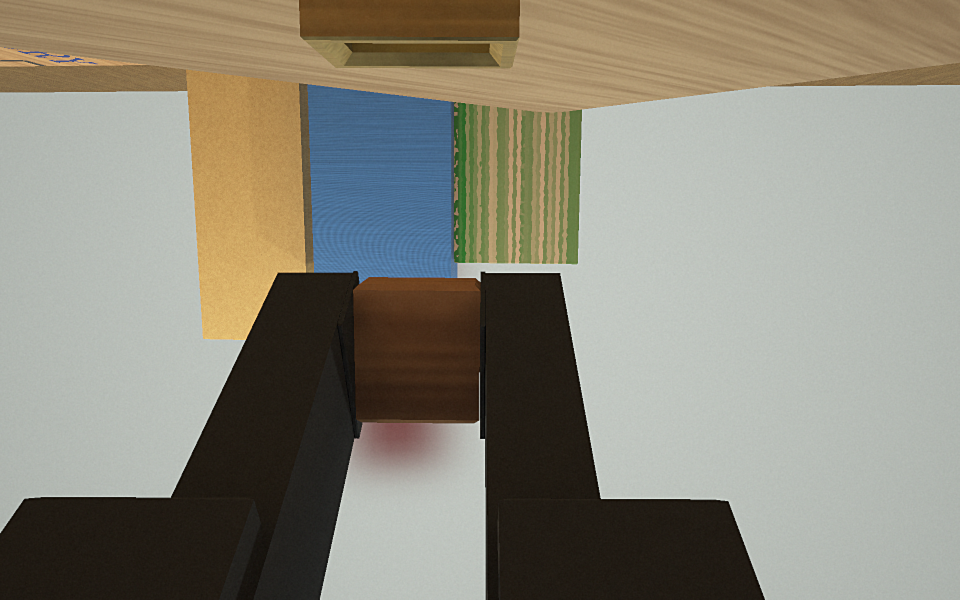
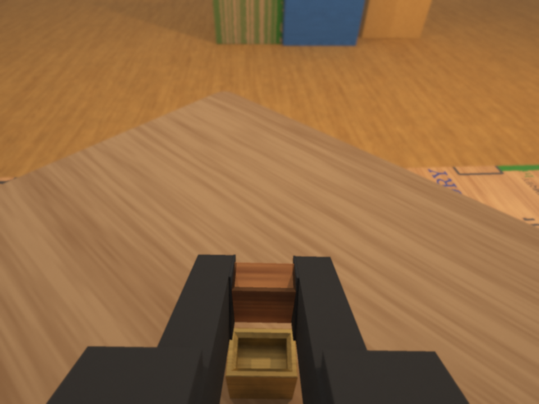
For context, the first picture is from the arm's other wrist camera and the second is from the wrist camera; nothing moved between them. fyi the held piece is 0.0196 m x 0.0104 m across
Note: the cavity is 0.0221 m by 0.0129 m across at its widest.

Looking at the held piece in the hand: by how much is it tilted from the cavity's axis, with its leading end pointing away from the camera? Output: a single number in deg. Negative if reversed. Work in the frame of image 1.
0
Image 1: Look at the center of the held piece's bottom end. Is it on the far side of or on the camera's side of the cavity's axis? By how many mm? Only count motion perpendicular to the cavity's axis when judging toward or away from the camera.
Far side, 1.0 mm
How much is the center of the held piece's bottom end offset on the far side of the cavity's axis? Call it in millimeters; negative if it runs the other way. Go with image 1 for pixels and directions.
1.0
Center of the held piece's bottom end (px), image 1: [419, 280]
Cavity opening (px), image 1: [417, 55]
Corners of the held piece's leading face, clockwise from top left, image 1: [359, 284], [368, 277], [475, 278], [475, 285]
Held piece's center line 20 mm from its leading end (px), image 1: [420, 400]
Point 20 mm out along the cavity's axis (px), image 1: [418, 189]
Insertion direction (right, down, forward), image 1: [0.00, -0.99, -0.16]
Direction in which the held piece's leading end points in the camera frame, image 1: [0.01, -0.99, -0.16]
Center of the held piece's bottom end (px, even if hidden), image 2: [263, 310]
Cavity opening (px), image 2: [262, 351]
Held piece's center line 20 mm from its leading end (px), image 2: [264, 279]
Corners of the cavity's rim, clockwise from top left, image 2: [237, 335], [286, 336], [288, 367], [235, 366]
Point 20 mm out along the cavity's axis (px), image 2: [262, 330]
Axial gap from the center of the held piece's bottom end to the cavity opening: 34.6 mm
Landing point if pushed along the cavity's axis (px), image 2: [262, 348]
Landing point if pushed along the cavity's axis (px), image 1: [417, 57]
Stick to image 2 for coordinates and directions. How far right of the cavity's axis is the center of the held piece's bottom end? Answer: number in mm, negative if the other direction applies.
0.0
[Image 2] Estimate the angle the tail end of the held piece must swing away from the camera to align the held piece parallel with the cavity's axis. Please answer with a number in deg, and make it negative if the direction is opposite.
0
